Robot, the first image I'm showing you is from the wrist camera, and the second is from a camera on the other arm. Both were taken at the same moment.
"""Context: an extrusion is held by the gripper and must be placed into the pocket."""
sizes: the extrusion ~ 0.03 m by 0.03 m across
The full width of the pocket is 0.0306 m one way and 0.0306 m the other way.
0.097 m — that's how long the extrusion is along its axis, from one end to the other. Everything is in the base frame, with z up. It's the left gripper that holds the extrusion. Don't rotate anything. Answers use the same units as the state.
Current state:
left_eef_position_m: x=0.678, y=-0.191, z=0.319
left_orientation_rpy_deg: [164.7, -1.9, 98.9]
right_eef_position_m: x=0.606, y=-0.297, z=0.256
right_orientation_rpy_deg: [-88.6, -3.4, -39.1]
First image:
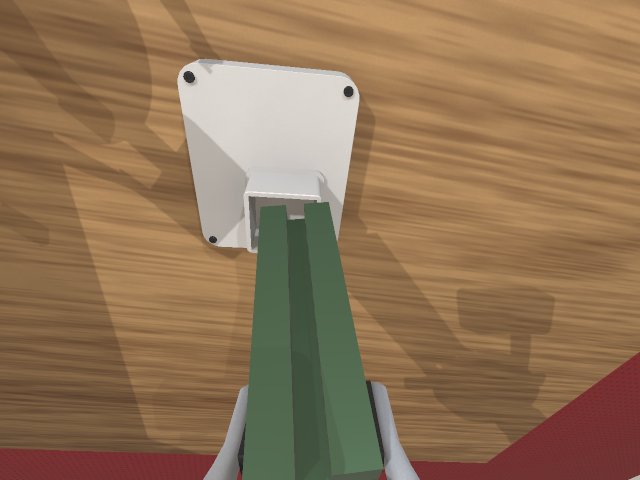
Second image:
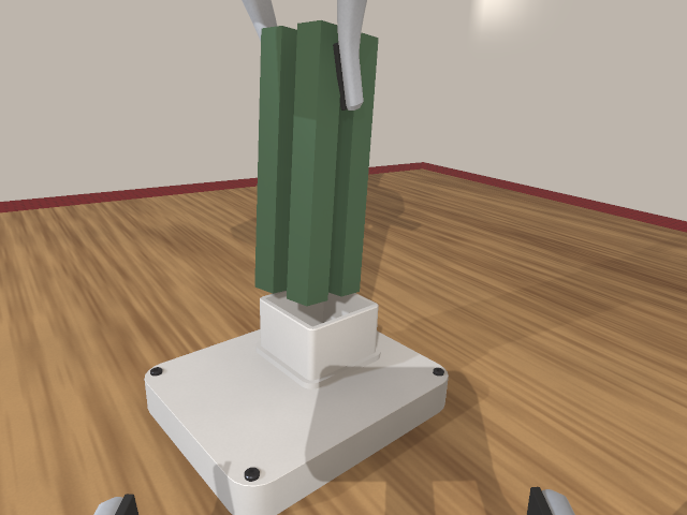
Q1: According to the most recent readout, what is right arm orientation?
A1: [-88.6, -3.4, -39.1]
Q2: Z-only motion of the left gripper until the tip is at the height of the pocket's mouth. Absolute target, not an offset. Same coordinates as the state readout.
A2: x=0.678, y=-0.191, z=0.316
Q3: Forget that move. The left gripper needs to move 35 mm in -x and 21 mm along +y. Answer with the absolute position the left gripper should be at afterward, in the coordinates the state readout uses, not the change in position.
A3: x=0.643, y=-0.170, z=0.319
